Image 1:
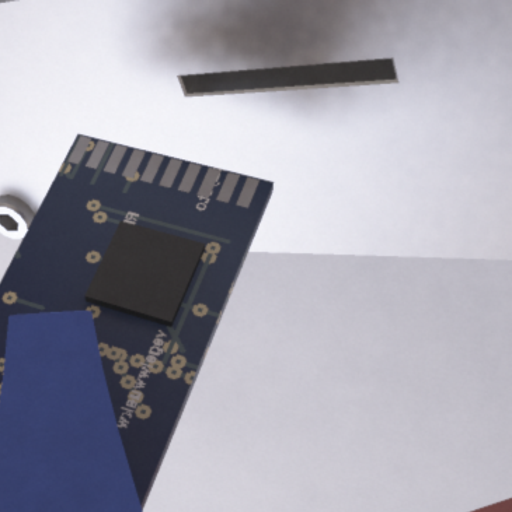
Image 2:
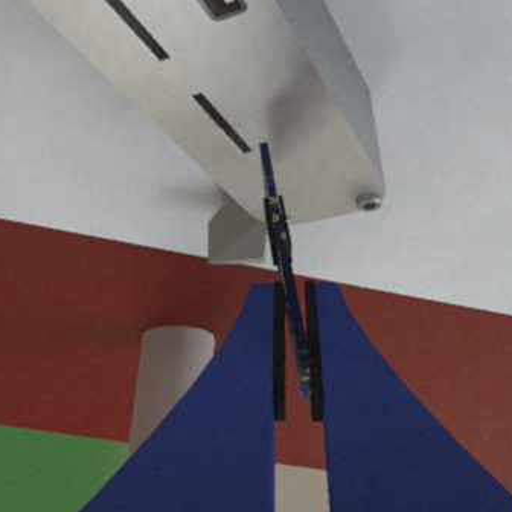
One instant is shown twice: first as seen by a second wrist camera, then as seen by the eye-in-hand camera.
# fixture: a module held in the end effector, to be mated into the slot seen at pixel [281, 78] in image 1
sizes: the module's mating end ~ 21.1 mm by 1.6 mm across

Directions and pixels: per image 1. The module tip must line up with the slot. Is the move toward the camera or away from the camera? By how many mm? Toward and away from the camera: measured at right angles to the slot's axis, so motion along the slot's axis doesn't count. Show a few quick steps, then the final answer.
Image 1: tip at (173, 160), slot at (281, 78)
Image 2: tip at (266, 173), slot at (223, 125)
Let g be the gap along the axis, d the offset away from image 1's camera, and s the offset to the right in image 1
s ≈ -4.9 mm
In image 1 it looks 12.1 mm out along the axis: 0.65 g + 0.76 d + 0.03 s = 12.1
In image 2 it looks 9.3 mm across the axis (right is positive): 0.98 d + 0.2 s = 9.3
Solving: g = 6.6 mm, d = 10.5 mm
Final answer: Toward, 10.5 mm
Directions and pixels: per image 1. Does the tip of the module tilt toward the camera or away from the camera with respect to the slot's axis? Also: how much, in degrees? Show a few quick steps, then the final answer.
If it were straight, the module would be seen about 47° from end-on
It's seen about 54° from end-on
Its rear end leans 54 - 47 = 7° away from the camera, so its tip points toward the camera
Final answer: Toward, 7 deg
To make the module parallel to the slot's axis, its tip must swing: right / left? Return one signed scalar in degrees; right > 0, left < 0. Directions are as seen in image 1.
+6
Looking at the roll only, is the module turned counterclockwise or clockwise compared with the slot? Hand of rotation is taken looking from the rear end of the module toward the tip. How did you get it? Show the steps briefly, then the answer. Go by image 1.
Across its tip, its midline runs from (78, 137) to (274, 185)
Matched to the slot, that would run from (88, 162) to (268, 158)
So it's rolled about 22° clockwise
Final answer: Clockwise
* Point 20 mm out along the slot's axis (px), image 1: (201, 212)
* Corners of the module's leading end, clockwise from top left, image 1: (78, 132), (274, 180), (273, 190), (79, 142)
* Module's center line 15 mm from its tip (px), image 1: (119, 275)
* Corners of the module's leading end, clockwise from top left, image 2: (259, 142), (267, 141), (272, 200), (265, 201)
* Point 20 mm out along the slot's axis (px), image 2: (219, 215)
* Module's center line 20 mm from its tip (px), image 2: (283, 263)
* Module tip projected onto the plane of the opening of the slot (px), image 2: (265, 146)
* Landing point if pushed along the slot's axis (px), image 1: (198, 121)
